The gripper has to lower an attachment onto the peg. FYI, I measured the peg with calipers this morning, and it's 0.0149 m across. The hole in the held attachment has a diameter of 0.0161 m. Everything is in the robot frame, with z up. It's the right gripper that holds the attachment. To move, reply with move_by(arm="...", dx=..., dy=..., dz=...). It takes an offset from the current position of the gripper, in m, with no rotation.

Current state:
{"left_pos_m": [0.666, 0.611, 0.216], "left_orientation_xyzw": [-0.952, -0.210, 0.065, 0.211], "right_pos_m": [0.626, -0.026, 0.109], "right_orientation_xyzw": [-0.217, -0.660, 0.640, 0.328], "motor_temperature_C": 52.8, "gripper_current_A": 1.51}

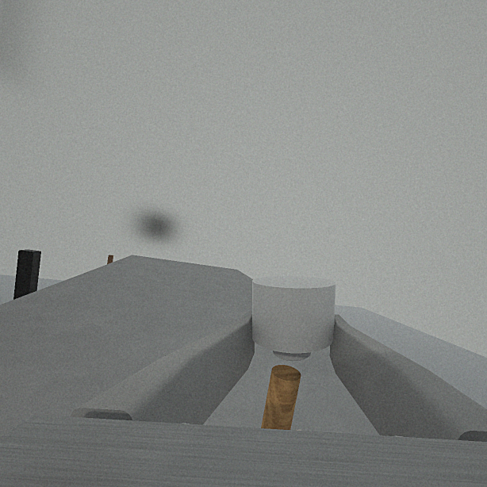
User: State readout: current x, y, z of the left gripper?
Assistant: [0.666, 0.611, 0.216]
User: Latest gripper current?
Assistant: 1.51 A
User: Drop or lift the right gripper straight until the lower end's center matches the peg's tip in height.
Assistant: move_by(arm="right", dx=0.000, dy=0.000, dz=-0.010)
